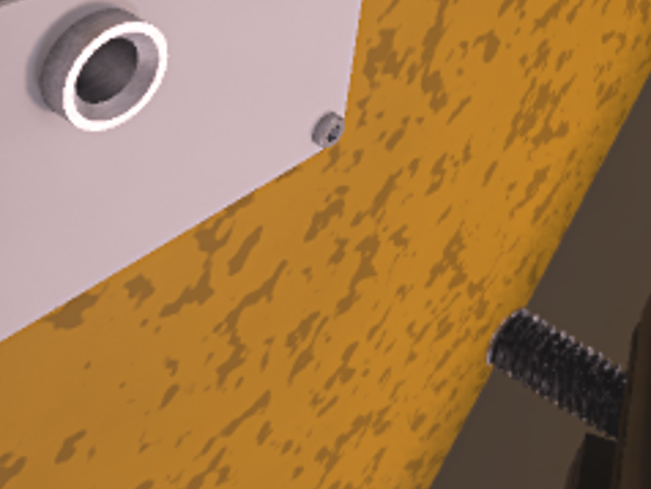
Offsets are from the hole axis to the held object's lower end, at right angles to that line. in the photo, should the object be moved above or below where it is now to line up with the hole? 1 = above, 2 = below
1

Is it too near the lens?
Yes

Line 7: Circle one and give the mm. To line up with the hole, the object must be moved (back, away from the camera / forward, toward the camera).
Back, away from the camera, 1.8 mm
